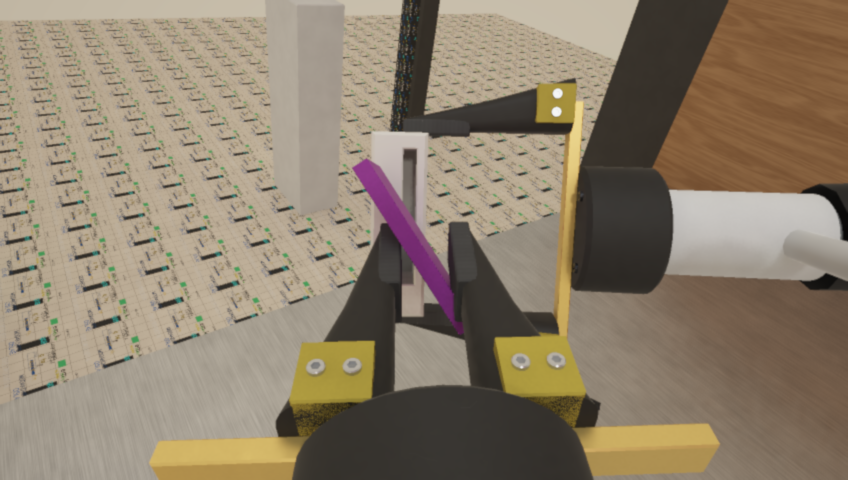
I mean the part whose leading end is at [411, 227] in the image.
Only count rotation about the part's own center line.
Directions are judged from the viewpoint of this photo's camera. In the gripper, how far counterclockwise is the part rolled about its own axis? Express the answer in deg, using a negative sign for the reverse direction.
31
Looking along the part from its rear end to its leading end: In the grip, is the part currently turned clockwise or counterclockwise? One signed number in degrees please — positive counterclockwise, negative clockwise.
31
